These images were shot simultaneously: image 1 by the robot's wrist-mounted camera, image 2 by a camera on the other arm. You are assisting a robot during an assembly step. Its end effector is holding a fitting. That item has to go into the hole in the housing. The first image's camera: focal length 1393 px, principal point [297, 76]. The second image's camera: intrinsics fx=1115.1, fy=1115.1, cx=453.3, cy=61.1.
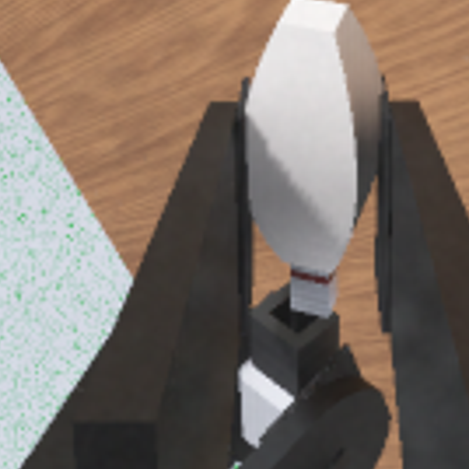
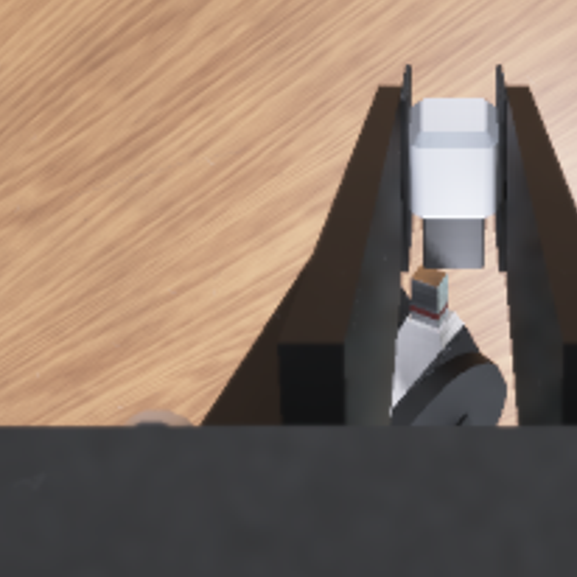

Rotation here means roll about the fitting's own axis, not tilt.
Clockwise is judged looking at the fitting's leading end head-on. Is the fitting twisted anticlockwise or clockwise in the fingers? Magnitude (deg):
Anticlockwise, 18°
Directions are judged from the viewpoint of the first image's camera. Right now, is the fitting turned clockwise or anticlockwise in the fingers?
Clockwise
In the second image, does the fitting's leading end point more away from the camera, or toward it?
Toward
